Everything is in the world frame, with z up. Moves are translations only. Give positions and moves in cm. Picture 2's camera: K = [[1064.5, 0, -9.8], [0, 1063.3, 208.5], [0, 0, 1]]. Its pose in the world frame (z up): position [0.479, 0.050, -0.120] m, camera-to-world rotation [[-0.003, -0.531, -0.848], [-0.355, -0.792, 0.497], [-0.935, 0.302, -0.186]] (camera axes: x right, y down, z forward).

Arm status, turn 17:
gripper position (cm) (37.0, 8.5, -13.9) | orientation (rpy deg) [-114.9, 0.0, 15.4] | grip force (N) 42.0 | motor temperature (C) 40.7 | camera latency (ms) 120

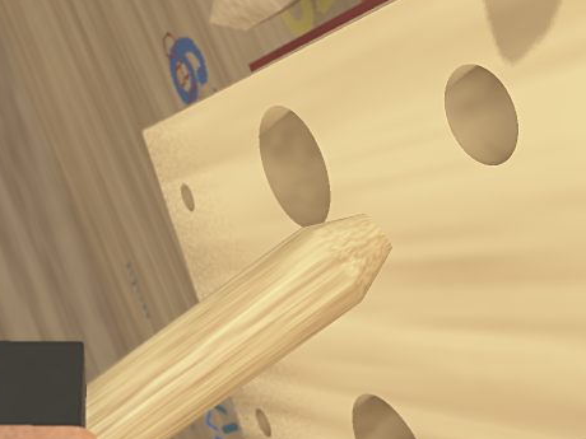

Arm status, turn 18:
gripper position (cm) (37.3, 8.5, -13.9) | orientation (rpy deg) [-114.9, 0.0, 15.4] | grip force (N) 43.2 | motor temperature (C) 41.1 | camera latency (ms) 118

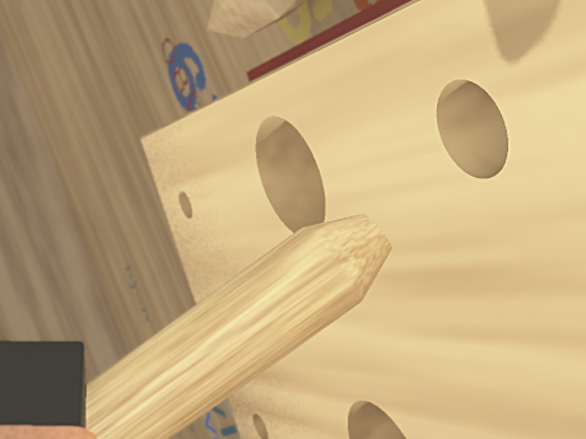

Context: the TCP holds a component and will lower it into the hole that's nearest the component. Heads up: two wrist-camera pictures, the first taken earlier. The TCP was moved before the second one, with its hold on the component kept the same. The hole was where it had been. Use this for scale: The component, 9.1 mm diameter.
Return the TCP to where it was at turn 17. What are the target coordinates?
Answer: (37.0, 8.5, -13.9)

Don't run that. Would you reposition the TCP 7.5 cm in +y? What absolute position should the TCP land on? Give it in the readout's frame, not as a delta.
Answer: (37.3, 16.0, -13.9)
